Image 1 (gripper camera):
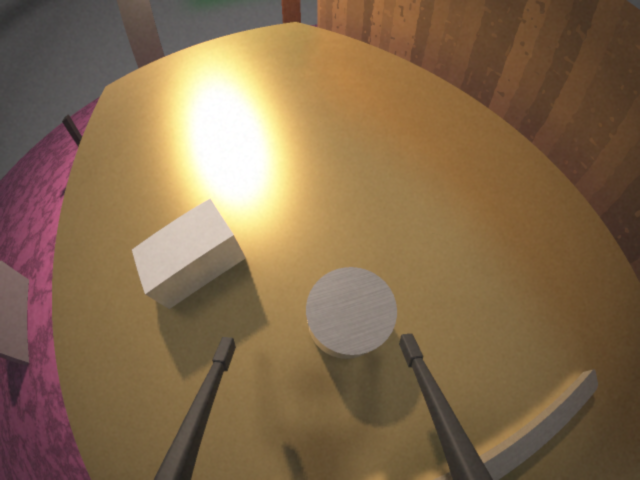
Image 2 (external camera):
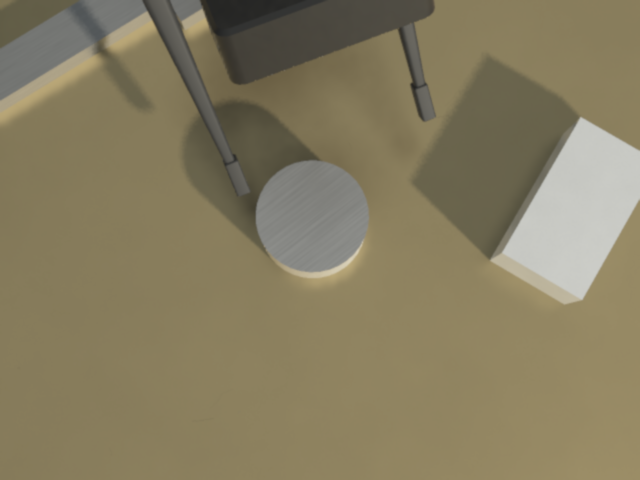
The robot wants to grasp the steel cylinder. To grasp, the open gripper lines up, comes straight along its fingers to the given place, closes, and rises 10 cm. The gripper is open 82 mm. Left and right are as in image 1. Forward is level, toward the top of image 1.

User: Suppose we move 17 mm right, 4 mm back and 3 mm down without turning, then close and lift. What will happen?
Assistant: The fingers miss it, and close on air.

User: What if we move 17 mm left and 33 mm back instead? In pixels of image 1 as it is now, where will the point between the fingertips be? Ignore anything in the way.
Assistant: (279, 410)

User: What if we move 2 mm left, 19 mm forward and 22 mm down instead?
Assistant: (313, 318)

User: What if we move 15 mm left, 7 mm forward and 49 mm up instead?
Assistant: (269, 301)

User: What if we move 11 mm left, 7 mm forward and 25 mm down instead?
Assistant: (299, 337)

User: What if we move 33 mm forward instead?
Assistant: (317, 281)

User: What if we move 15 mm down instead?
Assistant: (317, 347)
